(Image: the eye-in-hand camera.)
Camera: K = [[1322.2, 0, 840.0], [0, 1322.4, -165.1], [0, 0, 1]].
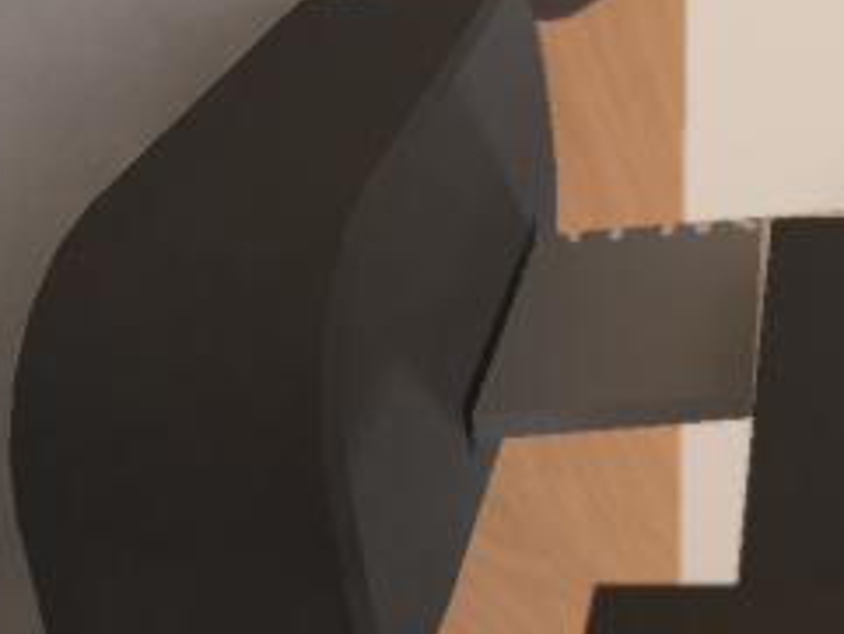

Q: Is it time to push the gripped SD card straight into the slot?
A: Yes. It's lined up and straight, so push it straight in.
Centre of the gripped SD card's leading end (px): (508, 326)
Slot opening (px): (506, 321)
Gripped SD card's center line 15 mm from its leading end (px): (697, 311)
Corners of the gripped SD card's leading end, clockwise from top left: (536, 234), (539, 255), (473, 441), (469, 415)
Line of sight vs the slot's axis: 76.0 deg
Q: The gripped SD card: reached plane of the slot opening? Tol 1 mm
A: Yes
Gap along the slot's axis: 0.2 mm
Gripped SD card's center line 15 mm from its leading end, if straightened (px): (697, 311)
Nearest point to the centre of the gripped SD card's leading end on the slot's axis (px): (508, 321)
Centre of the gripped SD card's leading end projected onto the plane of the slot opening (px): (506, 326)
